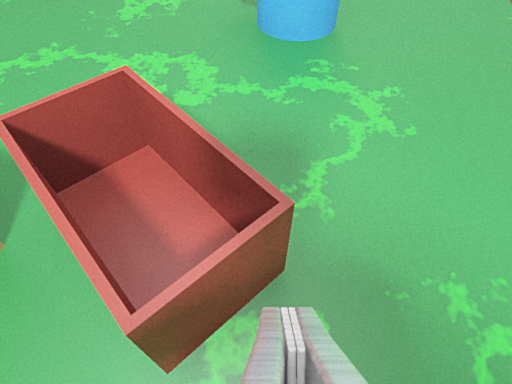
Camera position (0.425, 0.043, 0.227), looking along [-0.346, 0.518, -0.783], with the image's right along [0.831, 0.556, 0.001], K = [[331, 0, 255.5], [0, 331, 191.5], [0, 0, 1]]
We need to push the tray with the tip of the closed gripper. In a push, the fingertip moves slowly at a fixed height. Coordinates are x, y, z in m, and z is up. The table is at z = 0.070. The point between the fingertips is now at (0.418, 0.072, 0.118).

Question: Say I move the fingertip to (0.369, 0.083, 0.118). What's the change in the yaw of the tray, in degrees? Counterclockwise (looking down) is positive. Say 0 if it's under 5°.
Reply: 0

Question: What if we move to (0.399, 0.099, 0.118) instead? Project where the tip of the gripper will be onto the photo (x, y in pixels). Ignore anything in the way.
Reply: (279, 246)

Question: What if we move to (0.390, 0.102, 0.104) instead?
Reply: (262, 247)

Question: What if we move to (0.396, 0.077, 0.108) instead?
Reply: (240, 300)

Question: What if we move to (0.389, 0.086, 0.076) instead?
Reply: (241, 300)
